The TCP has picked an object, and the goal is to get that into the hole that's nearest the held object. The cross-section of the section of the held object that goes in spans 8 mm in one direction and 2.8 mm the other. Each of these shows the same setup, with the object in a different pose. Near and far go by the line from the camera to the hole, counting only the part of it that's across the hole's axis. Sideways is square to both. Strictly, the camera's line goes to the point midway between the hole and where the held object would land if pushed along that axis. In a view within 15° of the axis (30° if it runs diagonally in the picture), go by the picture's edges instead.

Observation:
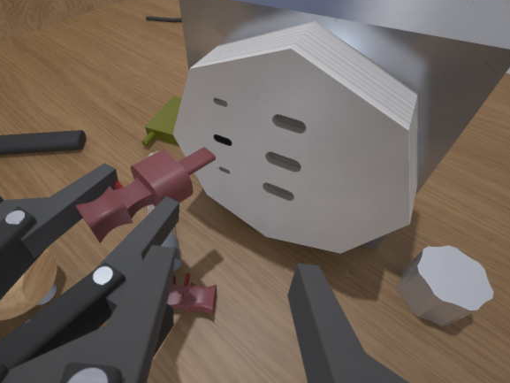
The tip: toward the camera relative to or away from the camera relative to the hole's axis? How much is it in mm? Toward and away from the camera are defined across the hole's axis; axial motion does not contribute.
toward, 4.2 mm
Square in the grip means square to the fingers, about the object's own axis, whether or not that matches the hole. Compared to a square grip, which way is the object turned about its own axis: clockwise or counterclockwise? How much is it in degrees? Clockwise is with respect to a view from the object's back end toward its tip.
counterclockwise, 6 deg
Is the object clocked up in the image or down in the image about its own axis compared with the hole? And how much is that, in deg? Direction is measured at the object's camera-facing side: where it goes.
0 deg
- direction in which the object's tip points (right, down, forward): [0.74, -0.49, 0.46]

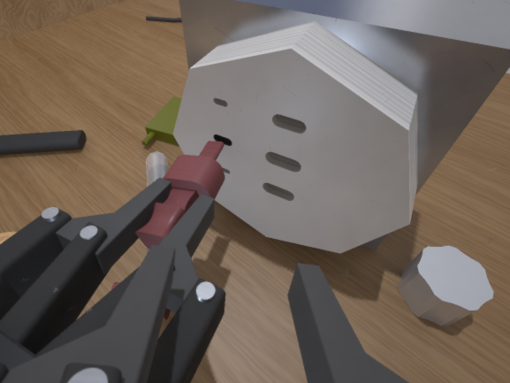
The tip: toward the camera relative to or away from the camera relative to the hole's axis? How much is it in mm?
toward, 0.7 mm
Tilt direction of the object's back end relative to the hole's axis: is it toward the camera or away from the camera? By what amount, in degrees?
toward, 5 deg
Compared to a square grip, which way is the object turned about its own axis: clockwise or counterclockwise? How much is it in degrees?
counterclockwise, 12 deg
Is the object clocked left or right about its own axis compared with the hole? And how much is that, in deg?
left, 12 deg
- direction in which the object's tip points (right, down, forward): [0.34, -0.71, 0.62]

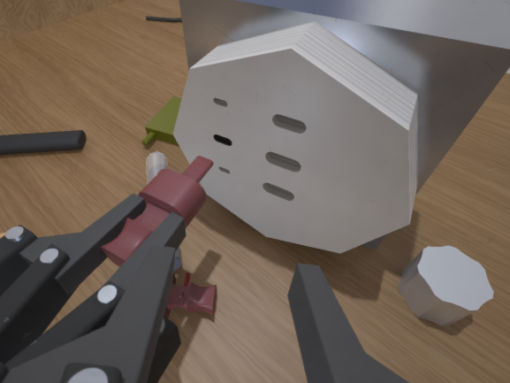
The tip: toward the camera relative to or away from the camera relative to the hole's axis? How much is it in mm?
0.0 mm
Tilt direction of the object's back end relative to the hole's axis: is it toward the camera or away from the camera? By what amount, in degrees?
0 deg
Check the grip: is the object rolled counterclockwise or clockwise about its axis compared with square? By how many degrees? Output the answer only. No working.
0 deg
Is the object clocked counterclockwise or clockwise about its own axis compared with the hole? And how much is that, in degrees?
0 deg
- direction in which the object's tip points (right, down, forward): [0.48, -0.67, 0.57]

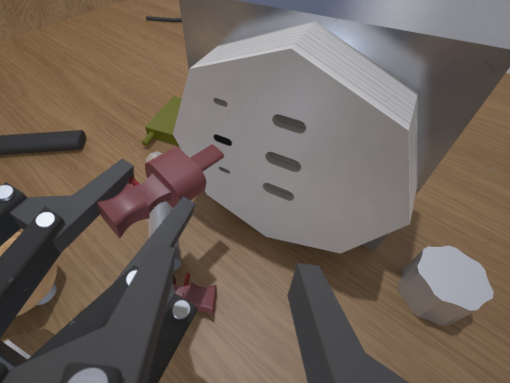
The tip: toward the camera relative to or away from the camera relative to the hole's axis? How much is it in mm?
toward, 1.4 mm
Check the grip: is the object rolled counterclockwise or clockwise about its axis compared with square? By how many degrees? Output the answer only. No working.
counterclockwise, 5 deg
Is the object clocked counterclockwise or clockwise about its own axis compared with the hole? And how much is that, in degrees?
clockwise, 12 deg
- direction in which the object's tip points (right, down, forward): [0.69, -0.50, 0.52]

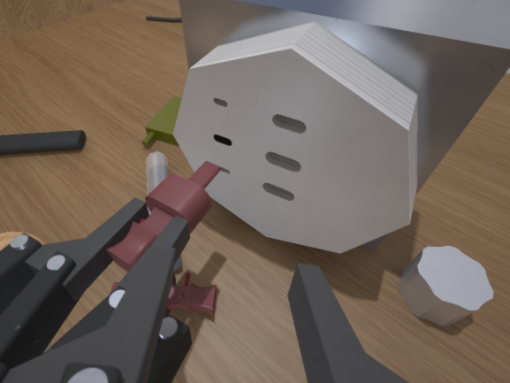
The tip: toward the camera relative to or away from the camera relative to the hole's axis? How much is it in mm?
away, 0.1 mm
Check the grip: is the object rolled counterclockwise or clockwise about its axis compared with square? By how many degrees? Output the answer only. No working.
counterclockwise, 1 deg
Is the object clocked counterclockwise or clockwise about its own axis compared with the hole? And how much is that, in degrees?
counterclockwise, 1 deg
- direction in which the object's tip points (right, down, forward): [0.52, -0.65, 0.55]

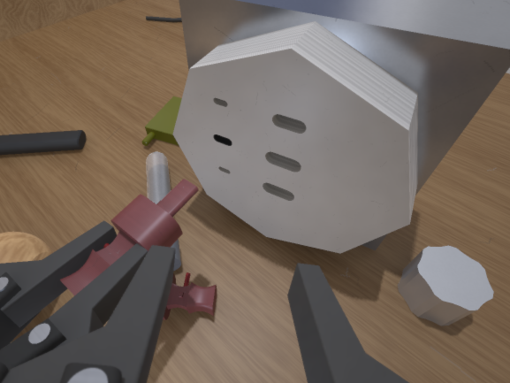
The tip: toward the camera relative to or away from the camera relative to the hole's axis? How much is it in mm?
toward, 1.7 mm
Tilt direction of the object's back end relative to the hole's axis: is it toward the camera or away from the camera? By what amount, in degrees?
away, 8 deg
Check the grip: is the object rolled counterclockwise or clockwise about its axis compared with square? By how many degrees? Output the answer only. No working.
clockwise, 6 deg
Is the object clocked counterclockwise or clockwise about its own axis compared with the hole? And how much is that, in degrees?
0 deg
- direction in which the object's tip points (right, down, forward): [0.61, -0.65, 0.45]
